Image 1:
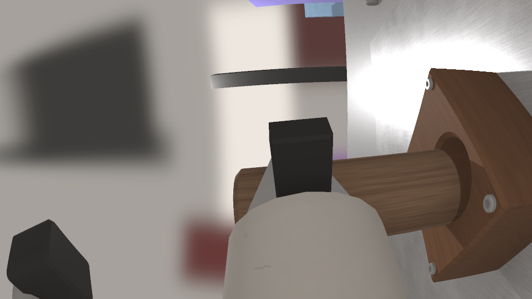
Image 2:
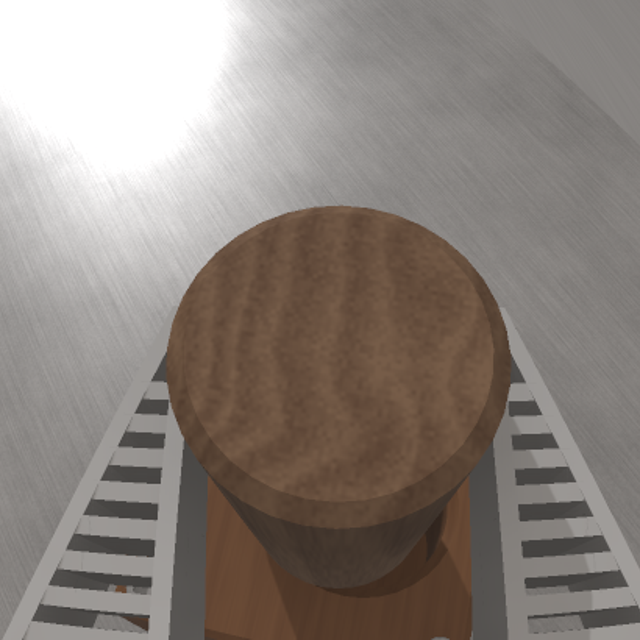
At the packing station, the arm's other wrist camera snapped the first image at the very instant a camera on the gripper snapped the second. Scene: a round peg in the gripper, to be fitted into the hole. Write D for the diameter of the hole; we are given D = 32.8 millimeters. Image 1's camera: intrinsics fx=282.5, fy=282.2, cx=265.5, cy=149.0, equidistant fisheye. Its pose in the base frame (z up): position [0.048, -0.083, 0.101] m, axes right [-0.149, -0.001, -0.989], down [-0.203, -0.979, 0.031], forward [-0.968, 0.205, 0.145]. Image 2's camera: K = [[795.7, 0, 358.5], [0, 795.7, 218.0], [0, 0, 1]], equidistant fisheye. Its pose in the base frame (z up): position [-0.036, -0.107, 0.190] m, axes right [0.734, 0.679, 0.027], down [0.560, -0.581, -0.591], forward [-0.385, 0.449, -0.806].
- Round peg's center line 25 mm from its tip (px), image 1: (390, 194)
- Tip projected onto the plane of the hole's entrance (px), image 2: (338, 508)
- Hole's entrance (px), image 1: (448, 176)
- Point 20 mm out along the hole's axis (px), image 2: (366, 472)
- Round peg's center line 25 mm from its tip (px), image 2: (338, 480)
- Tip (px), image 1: (443, 186)
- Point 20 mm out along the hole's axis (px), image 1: (405, 179)
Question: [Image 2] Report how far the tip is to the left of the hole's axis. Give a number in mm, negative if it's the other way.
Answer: 4.6
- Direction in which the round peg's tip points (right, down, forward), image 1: [0.99, -0.09, -0.06]
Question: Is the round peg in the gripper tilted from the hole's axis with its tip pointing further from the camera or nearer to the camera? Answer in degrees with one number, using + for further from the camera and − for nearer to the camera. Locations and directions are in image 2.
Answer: 6
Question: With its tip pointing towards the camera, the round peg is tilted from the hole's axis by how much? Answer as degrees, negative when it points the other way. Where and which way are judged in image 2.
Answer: -6
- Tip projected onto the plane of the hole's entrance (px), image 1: (446, 186)
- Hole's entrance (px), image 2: (363, 503)
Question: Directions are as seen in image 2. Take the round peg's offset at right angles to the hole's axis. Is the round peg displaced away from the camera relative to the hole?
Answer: No
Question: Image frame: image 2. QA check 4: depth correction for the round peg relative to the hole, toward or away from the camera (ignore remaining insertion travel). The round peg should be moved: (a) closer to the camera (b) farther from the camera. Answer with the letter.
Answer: b
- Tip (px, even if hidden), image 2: (338, 506)
